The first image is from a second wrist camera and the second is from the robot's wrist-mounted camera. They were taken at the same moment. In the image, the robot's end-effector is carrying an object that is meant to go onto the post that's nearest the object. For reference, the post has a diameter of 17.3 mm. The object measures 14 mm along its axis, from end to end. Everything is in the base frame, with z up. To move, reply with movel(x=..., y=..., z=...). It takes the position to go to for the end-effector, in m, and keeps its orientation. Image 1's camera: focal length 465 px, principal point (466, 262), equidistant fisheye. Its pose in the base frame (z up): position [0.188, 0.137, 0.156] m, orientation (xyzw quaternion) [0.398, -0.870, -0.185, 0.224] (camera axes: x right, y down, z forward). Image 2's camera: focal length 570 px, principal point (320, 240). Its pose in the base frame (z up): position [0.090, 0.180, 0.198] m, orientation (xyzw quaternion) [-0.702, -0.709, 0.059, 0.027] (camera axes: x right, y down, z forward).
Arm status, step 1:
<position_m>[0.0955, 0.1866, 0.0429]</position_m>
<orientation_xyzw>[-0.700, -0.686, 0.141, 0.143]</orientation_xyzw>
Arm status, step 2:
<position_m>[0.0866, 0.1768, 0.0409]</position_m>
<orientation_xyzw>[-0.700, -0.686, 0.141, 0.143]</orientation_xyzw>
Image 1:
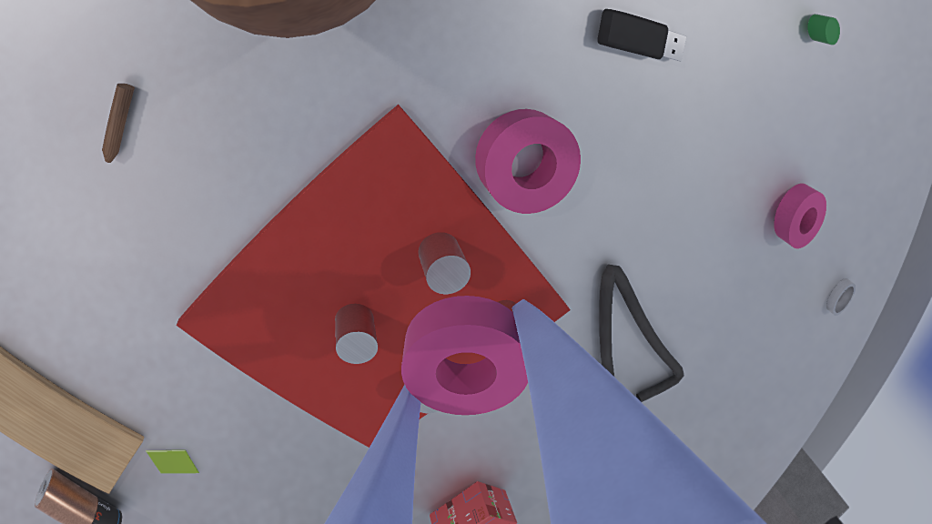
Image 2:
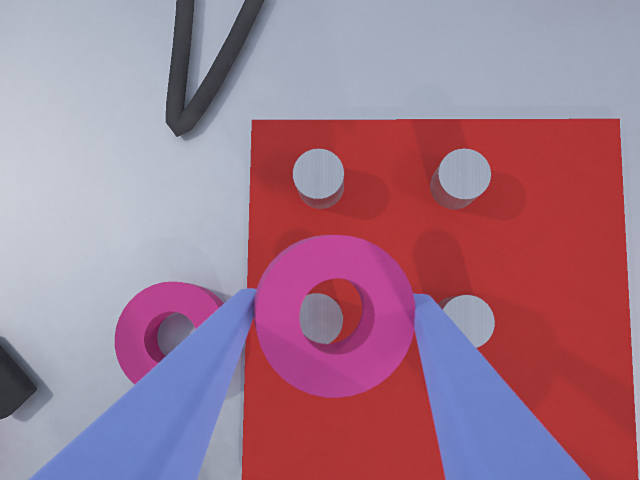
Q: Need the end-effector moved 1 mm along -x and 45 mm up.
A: movel(x=0.0856, y=0.1768, z=0.0859)

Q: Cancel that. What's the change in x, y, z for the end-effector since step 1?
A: [-0.0089, -0.0098, -0.0020]
